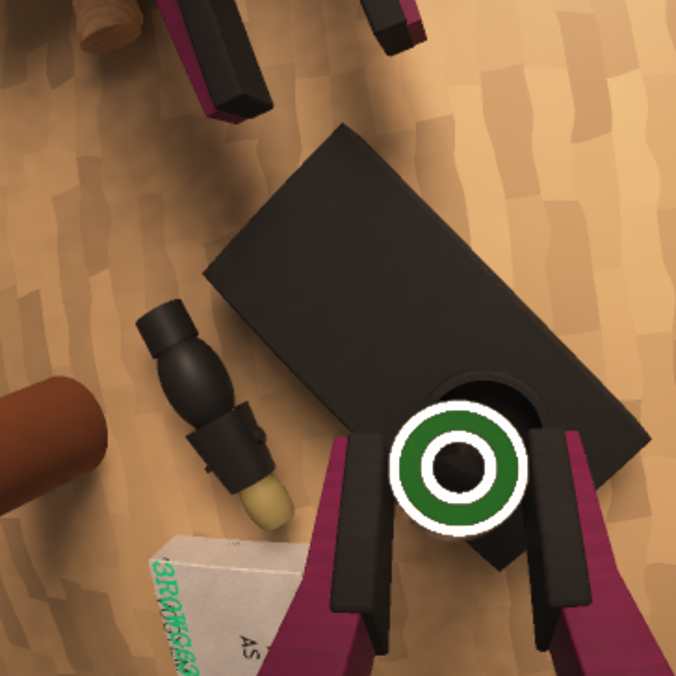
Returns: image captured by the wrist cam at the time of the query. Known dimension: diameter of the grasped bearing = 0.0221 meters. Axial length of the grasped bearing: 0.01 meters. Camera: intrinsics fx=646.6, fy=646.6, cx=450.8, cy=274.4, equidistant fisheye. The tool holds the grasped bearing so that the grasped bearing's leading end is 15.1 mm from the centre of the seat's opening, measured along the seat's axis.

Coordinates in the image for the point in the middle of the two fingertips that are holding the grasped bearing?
(457, 465)
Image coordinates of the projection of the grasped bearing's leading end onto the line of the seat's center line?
(482, 464)
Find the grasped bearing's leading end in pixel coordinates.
(455, 477)
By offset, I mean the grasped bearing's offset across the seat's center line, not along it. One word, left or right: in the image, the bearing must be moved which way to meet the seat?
right
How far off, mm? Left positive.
4.2 mm
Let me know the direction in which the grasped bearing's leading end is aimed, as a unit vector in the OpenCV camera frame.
[-0.04, 0.46, 0.89]
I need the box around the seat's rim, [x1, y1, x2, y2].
[424, 380, 542, 492]
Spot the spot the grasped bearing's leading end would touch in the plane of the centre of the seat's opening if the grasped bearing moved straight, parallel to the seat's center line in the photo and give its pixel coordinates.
(460, 449)
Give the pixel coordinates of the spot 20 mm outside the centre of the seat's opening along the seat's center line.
(481, 474)
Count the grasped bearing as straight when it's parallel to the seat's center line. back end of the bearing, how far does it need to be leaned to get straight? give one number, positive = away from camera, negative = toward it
+31°
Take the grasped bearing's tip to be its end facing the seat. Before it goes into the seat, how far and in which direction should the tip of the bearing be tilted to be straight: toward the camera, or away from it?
31° toward the camera
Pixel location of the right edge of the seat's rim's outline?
(542, 443)
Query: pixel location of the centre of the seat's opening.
(483, 438)
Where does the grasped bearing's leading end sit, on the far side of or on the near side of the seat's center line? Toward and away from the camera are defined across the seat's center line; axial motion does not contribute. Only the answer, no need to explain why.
far side
